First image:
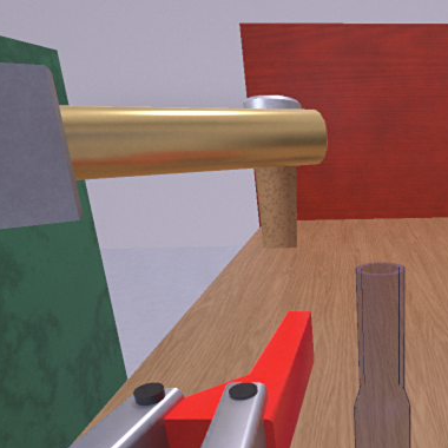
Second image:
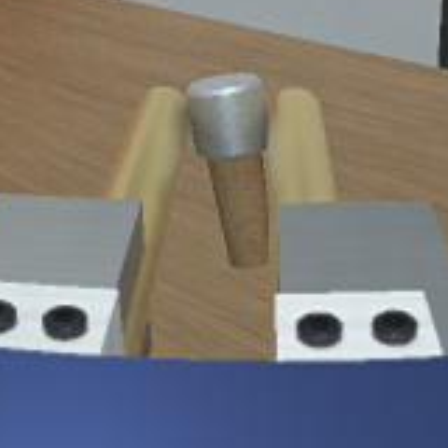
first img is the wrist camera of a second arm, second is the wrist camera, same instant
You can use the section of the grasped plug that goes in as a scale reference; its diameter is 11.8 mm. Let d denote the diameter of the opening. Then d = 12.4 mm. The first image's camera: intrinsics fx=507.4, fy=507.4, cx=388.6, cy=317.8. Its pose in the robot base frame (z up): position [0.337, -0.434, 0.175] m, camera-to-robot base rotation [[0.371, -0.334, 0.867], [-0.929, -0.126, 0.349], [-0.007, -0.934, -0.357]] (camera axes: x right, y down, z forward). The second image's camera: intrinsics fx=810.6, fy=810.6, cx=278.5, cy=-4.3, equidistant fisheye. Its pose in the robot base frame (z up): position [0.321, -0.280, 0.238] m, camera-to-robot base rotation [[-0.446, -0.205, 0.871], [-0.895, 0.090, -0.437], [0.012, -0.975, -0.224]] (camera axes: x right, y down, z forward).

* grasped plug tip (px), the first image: (280, 247)
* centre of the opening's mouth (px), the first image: (380, 268)
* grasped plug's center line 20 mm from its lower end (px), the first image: (276, 180)
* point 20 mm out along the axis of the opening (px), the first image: (379, 204)
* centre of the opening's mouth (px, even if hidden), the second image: (318, 234)
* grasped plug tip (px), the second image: (251, 259)
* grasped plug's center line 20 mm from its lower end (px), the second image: (238, 178)
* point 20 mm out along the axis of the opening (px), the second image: (321, 165)
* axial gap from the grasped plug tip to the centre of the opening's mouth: 8 mm
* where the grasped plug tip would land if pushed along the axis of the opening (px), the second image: (251, 288)
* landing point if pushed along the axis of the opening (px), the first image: (282, 273)
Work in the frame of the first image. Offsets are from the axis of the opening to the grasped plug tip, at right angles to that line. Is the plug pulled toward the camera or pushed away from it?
pulled
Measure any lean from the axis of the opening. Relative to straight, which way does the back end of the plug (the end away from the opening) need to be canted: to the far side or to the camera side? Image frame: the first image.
Camera side
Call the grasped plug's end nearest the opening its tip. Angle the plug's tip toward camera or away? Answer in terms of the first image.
away
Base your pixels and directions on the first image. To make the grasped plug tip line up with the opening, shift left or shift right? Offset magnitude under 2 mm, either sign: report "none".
right
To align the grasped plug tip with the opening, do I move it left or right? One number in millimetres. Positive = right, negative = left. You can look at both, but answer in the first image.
31
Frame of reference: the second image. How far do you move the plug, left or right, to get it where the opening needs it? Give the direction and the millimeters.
16 mm right
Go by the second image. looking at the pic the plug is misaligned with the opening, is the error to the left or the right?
to the left
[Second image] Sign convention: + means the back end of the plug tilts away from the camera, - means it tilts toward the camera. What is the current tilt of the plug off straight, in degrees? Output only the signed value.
+6
